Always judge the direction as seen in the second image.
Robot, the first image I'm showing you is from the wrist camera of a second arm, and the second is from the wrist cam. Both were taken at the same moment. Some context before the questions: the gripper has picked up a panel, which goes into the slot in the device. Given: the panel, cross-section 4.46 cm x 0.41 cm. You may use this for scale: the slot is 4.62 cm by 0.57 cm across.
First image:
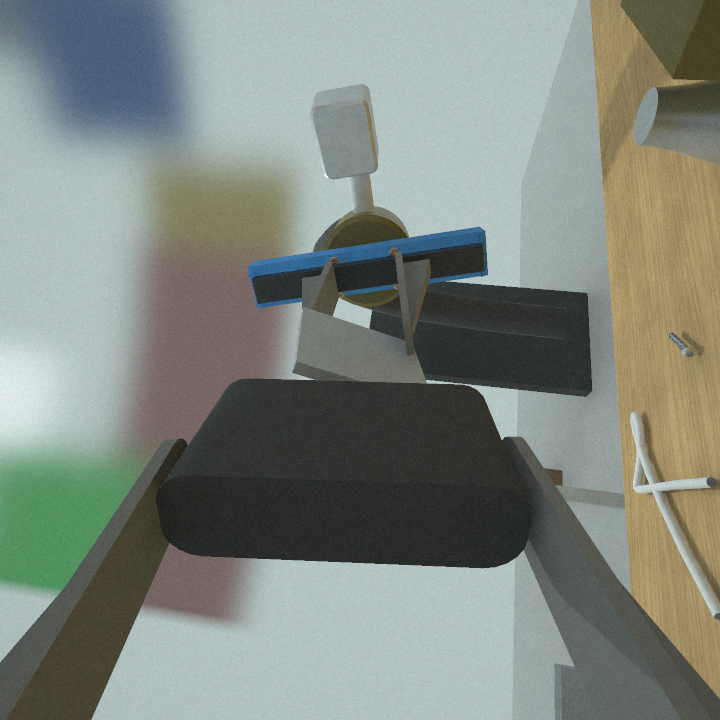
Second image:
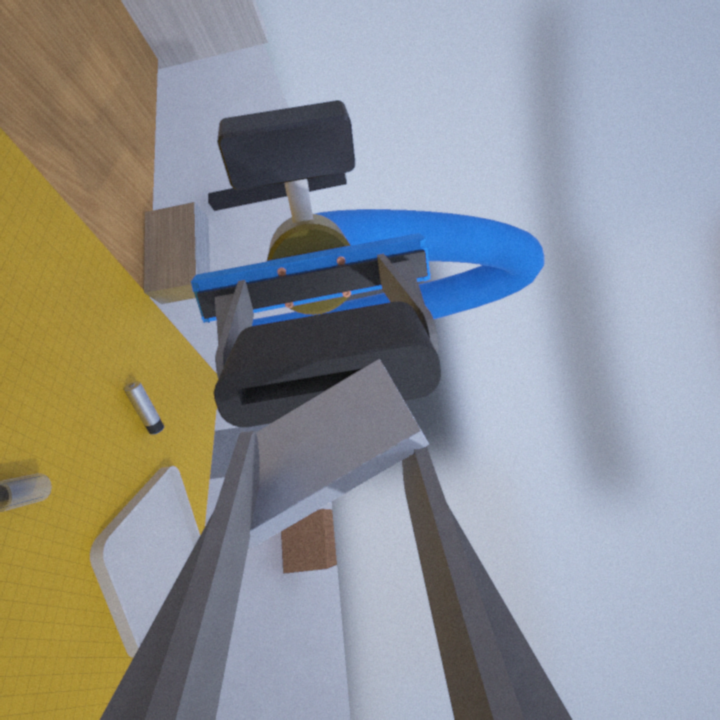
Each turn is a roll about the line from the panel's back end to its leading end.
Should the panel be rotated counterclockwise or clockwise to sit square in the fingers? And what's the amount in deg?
30° clockwise
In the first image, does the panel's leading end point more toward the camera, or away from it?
toward
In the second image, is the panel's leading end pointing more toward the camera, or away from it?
away
